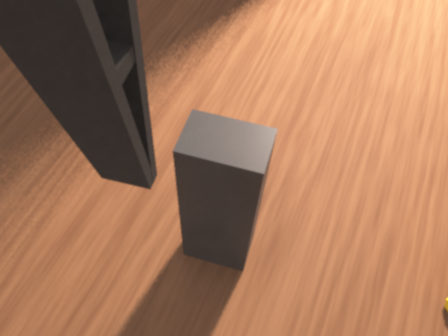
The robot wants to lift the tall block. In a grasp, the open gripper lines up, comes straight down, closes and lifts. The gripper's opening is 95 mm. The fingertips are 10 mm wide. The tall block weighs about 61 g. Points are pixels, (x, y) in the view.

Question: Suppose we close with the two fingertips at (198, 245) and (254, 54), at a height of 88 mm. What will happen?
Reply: The fingers miss it, and close on air.
